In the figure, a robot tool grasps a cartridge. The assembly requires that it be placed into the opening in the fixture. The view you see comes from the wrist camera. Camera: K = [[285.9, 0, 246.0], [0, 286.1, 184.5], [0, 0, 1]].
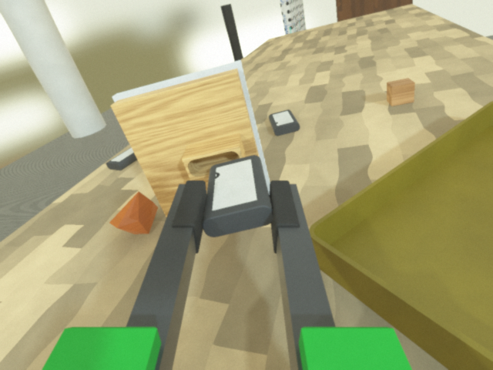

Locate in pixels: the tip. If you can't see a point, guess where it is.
(235, 167)
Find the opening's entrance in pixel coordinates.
(214, 164)
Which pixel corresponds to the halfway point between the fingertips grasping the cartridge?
(237, 193)
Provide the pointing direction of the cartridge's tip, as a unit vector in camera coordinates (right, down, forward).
[-0.05, -0.49, 0.87]
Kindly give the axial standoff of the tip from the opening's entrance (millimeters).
3.0 mm
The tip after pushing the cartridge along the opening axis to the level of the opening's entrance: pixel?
(235, 165)
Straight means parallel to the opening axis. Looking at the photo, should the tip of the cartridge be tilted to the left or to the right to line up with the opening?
To the right.
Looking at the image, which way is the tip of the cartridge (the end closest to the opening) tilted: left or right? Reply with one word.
left
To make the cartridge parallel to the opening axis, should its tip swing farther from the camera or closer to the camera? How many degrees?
closer, 2.5 degrees
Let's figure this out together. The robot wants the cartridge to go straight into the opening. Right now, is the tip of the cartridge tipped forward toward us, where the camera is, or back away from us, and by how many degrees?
Back away from us, 2.5 degrees.
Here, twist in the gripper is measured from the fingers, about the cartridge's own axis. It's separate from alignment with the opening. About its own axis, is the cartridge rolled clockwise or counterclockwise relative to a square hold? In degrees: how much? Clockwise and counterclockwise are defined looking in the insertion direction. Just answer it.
counterclockwise, 14.2 degrees
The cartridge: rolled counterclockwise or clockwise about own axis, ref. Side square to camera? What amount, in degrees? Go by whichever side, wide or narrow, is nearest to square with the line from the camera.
counterclockwise, 13.3 degrees
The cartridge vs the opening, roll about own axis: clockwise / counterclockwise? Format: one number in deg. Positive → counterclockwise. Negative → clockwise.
0.2
